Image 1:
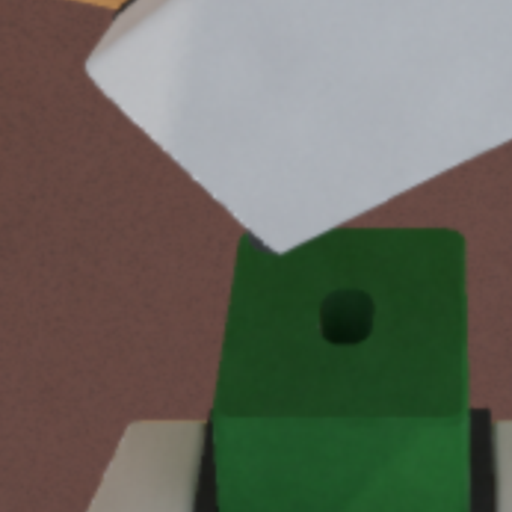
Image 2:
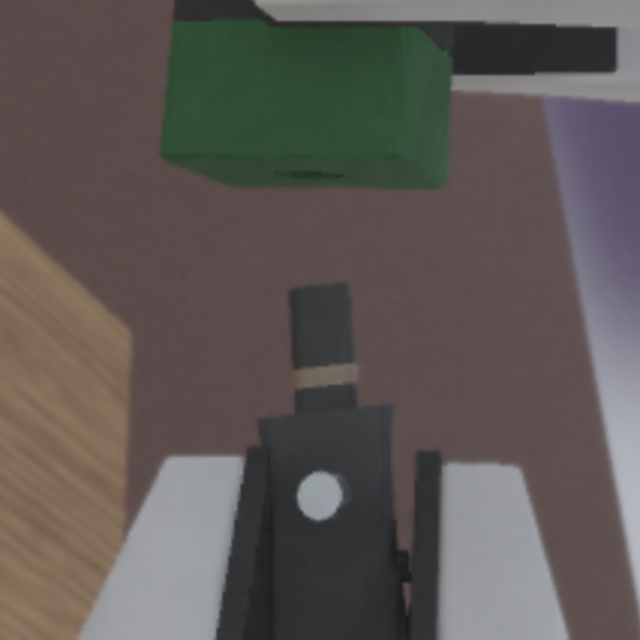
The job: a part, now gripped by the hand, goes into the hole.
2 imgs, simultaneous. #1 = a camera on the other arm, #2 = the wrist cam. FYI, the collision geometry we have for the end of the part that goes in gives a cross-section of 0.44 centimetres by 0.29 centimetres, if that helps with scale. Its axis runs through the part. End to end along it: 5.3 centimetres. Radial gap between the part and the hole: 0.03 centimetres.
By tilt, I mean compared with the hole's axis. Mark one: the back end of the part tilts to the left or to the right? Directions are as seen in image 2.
right

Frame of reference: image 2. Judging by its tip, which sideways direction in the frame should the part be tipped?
Right

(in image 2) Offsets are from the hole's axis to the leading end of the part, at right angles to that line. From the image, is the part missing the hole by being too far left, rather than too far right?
No

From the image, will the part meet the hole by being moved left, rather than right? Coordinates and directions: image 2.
Yes

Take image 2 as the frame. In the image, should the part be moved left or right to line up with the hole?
Left

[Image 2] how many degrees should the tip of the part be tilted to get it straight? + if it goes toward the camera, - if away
+3°

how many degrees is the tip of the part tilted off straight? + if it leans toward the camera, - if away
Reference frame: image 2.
-3°

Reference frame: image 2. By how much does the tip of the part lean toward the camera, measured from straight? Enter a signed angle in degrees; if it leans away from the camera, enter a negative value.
-3°

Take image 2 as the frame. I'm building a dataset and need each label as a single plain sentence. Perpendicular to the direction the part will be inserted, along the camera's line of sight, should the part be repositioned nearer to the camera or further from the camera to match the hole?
It should be repositioned nearer to the camera.

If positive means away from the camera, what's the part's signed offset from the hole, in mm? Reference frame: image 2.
+4.2 mm
